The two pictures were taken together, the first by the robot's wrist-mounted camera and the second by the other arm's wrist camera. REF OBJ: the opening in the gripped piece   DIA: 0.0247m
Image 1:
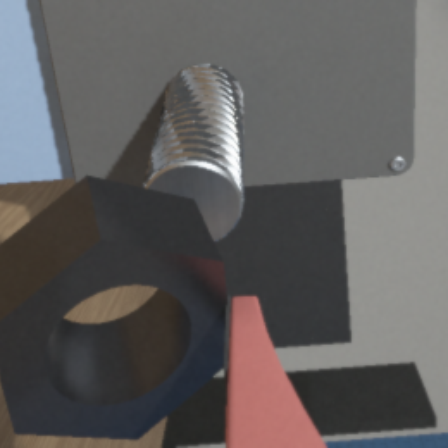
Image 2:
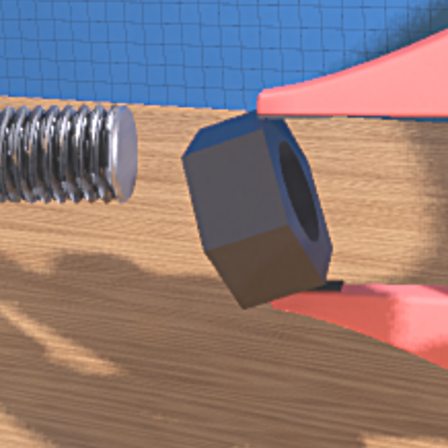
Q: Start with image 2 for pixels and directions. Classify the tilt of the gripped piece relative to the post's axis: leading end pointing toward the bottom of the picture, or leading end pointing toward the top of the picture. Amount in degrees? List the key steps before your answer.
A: Leading end at (219, 217)
20 mm back along its center line: (297, 191)
If it were straight, that would be at (303, 217)
The difference has a component of 25.9 px toward the top of the picture
At about 4.37 px/mm, that's 25.9 / 4.37 = 5.9 mm
Its rear end leans asin(5.9 / 20) = 17° that way, so its leading end points toward the bottom of the picture
Answer: Down, 17°

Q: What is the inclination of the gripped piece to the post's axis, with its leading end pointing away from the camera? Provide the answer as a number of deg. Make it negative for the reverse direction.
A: 6

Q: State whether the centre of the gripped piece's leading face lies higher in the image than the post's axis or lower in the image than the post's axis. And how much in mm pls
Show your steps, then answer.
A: Leading end at (219, 217), post at (127, 153)
Gap along the axis ≈ 21.6 mm
Pushed straight on, it lands at (130, 217)
Its miss has a component of 64.4 px toward the bottom of the picture
Scale that way ≈ 4.24 px/mm
Offset = 64.4 / 4.24 = 15.2 mm
Answer: Lower, 15.2 mm

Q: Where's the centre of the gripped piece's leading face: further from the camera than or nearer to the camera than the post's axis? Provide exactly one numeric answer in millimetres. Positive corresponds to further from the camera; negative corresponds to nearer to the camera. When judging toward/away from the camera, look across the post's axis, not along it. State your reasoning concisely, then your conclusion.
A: Image 2: leading end at (219, 217), post at (127, 153)
Image 1: leading end at (104, 270), post at (191, 206)
Let g be the gap along the axis, d the offset away from image 2's camera, and s the offset downward in image 2
s ≈ 15.2 mm
In image 2 it looks 21.7 mm out along the axis: 0.97 g + 0.24 d - 0.01 s = 21.7
In image 1 it looks 13.7 mm out along the axis: 0.59 g + 0.8 d - 0.1 s = 13.7
Solving: g = 21.8 mm, d = 2.9 mm
Answer: 2.9
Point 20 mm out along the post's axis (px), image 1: (184, 266)
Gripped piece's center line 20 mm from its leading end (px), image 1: (120, 345)
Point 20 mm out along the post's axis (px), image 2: (209, 152)
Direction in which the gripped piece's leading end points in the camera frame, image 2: [-0.91, 0.35, 0.24]
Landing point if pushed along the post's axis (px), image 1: (123, 204)
